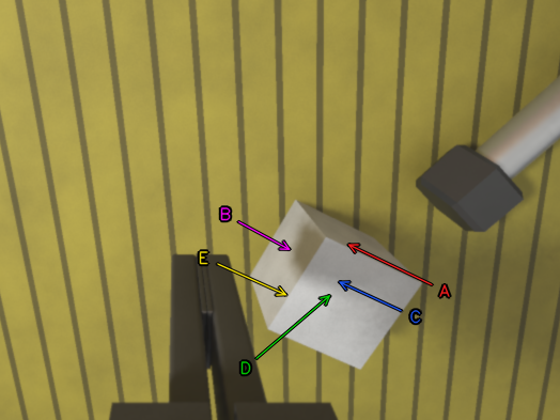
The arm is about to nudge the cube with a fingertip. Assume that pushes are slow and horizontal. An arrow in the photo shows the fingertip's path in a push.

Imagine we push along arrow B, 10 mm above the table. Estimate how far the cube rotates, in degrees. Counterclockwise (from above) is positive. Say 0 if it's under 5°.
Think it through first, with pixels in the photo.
The push goes from (238, 221) to (289, 249).
In the photo, it goes mostly right.
The center of mass is at (325, 279). Projected to the push's height, it's at (315, 264).
The push's line passes through the center of mass.
Pushing right, through the center of mass, slides it with almost no turn.
Answer: 0
